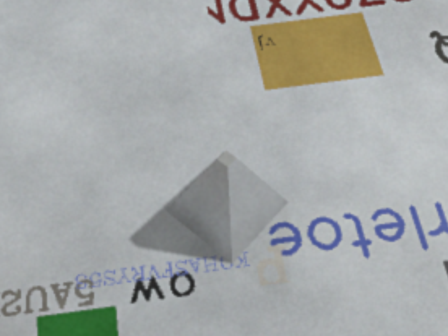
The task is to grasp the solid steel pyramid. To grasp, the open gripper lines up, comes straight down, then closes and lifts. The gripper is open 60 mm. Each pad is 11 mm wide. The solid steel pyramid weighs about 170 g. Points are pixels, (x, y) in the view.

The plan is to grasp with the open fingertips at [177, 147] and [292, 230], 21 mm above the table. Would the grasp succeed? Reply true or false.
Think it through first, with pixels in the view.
Way in: clear.
The fingers overlap it by 19 mm from their tips.
Width at the pads: 20 mm
Once gripped, the pads press on it about 20° from head-on.
Weight: about 170 g
Center of mass: [226, 193], 0 mm horizontally from the middle of where it's gripped
The pads can hold that.
Answer: true
